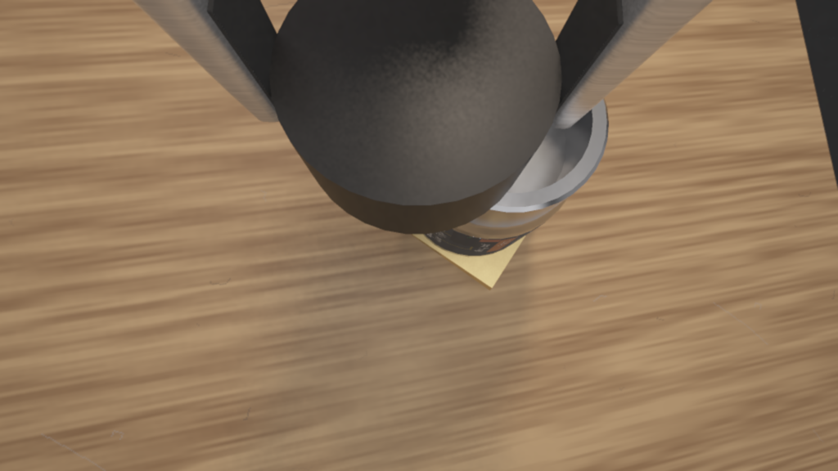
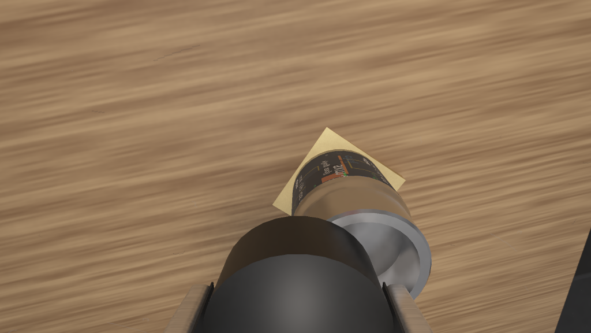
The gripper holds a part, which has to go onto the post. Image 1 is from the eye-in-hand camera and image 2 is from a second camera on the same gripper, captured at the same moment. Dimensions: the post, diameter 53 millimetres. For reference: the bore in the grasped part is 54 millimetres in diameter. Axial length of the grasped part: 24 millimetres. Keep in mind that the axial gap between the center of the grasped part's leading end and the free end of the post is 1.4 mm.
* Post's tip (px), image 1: (510, 113)
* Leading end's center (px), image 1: (416, 124)
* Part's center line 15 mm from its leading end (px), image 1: (416, 91)
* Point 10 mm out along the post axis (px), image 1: (521, 93)
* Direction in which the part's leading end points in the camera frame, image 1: [-0.02, 0.22, 0.97]
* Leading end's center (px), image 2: (298, 283)
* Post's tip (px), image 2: (363, 271)
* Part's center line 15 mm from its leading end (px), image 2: (298, 314)
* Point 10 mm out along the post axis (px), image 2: (369, 291)
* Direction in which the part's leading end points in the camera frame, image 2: [0.01, -0.29, 0.96]
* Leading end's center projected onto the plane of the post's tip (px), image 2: (298, 281)
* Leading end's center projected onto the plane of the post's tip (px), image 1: (416, 127)

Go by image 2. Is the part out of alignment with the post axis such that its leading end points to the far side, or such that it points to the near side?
Far side

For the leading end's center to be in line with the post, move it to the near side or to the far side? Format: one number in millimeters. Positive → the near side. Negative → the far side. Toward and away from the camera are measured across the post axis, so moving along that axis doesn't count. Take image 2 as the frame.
0.3
